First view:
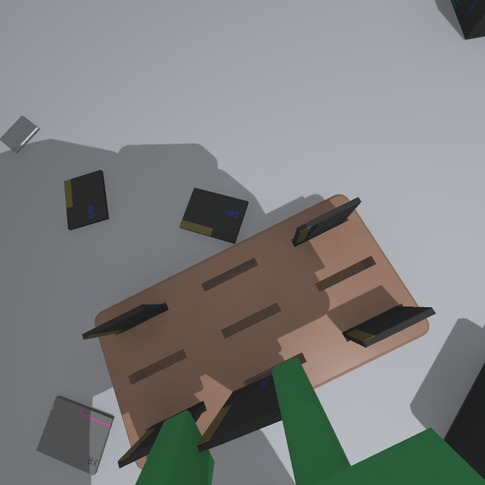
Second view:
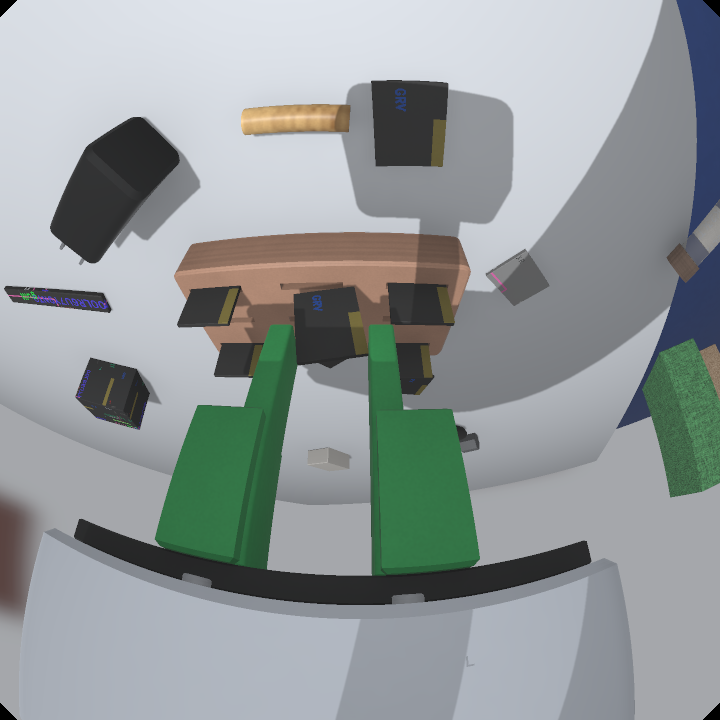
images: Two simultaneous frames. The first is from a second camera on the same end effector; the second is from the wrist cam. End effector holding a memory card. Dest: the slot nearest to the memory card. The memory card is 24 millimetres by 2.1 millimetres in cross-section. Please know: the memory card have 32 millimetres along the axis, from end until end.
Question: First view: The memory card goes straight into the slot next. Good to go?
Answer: No. Tilt the memory card's rear end 8.2 degrees right and 4.6 degrees up in the image, pivoting on its leading end. Shift the memory card 5 mm right and 3 mm up in the image. Then slide it straight in.
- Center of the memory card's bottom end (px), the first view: [261, 382]
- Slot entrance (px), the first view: [274, 371]
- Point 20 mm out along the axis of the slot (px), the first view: [275, 389]
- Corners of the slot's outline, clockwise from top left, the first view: [242, 381], [302, 352], [306, 361], [247, 391]
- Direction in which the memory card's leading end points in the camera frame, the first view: [0.26, 0.13, 0.96]
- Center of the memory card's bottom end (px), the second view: [324, 291]
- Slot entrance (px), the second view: [311, 285]
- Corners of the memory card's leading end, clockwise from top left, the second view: [293, 293], [354, 285], [354, 289], [294, 297]
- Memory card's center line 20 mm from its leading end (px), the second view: [329, 331]
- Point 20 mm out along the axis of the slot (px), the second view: [305, 324]
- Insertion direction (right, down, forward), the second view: [0.00, -0.85, 0.52]
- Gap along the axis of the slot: 4 mm
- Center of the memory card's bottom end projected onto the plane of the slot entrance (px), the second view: [324, 284]
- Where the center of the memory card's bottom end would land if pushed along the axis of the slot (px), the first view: [262, 379]
